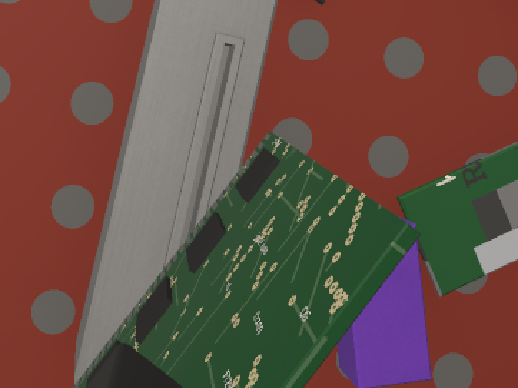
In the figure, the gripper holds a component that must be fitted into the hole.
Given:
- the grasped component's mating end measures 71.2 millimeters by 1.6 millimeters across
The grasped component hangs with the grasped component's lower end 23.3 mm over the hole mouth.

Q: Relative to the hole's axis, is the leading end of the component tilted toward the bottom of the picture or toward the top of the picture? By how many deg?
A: 2° up
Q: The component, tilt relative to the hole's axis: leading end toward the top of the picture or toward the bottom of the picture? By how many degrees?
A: 2° up
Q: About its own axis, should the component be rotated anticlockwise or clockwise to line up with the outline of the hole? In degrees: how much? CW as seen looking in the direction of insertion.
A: 24° anticlockwise
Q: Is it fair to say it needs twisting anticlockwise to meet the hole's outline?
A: Yes
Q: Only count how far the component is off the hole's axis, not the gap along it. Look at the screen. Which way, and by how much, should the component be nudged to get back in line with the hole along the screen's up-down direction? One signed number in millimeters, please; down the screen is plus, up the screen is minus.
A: -11.2 mm
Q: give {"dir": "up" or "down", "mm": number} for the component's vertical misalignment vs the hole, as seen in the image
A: {"dir": "down", "mm": 11.2}
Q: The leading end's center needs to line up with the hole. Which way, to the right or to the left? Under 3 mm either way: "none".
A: Right
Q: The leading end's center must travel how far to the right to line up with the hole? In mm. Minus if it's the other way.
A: 11.0
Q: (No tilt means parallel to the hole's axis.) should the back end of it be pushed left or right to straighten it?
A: right
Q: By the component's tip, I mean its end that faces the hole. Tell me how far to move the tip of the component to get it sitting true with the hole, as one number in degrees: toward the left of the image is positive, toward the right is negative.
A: 5°
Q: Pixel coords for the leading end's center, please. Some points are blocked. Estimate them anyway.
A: (157, 283)
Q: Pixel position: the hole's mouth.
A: (195, 199)
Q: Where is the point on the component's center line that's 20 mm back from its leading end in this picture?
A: (158, 326)
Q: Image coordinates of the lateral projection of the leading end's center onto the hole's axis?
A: (214, 221)
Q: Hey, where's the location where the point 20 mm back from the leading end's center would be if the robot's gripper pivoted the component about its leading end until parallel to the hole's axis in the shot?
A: (170, 321)
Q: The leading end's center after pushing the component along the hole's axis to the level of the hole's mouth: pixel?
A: (146, 251)
